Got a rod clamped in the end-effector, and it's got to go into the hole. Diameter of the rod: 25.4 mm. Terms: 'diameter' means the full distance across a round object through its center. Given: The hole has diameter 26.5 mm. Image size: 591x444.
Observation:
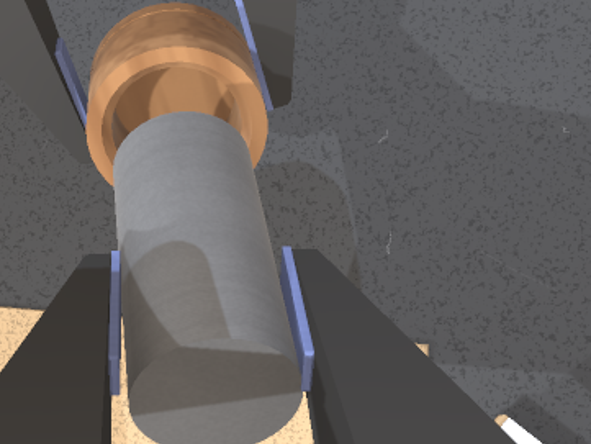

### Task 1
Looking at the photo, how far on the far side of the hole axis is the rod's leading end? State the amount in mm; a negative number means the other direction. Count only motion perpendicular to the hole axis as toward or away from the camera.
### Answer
-3.8

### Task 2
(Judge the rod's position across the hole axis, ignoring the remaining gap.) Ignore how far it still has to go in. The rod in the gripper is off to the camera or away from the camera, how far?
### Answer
To the camera, 3.8 mm.

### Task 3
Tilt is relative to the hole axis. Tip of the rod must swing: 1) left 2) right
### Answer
2

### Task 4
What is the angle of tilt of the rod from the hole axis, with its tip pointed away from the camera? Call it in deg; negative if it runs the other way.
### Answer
-8

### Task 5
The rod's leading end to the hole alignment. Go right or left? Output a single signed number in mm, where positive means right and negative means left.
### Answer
-0.4

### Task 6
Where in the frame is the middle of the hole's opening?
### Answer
(176, 131)

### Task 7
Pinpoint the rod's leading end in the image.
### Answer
(182, 169)

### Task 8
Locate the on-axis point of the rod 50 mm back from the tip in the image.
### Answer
(212, 374)

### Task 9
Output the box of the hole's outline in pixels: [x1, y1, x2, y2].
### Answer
[111, 71, 241, 188]

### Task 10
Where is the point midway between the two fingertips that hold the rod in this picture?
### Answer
(200, 266)

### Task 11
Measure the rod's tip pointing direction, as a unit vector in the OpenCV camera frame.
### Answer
[-0.07, -0.67, 0.74]

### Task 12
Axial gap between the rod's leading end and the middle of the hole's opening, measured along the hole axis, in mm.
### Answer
21.9 mm

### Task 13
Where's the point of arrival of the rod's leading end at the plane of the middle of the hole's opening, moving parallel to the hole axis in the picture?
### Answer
(177, 114)

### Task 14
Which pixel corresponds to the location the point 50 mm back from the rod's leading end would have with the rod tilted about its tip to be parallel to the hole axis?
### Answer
(195, 342)

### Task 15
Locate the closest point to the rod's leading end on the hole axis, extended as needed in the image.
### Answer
(181, 187)
